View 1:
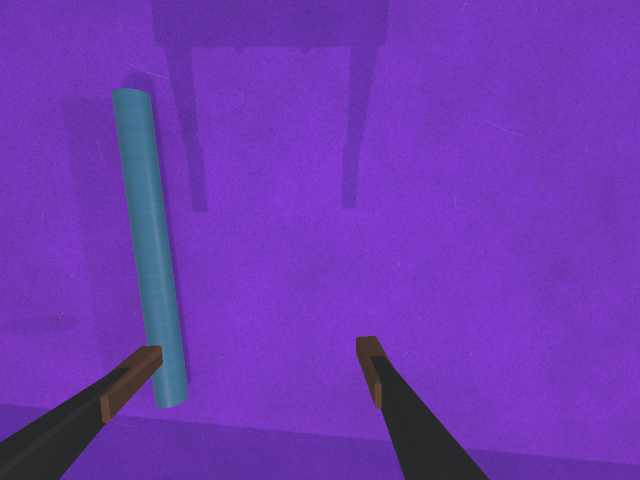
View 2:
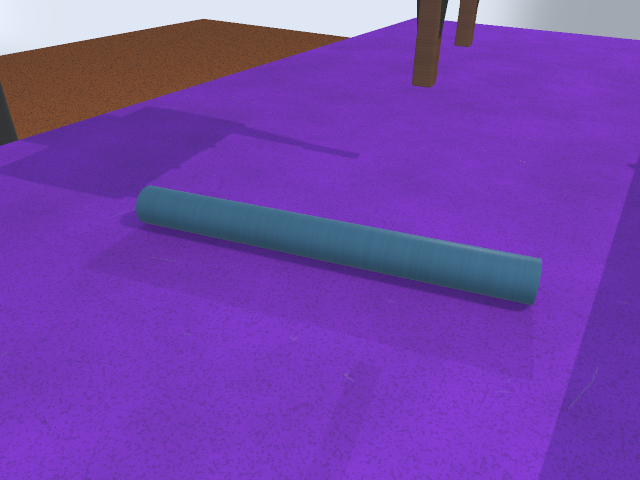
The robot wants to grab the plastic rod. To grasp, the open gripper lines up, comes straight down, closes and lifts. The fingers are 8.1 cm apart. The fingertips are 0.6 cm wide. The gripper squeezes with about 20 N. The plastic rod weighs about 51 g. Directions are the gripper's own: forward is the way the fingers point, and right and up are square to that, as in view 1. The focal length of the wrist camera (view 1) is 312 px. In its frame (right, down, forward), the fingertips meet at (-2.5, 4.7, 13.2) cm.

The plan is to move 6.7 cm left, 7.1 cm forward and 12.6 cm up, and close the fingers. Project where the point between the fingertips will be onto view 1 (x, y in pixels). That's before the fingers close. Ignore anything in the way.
(155, 101)

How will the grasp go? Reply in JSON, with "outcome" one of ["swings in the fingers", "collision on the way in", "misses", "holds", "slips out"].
{"outcome": "holds"}
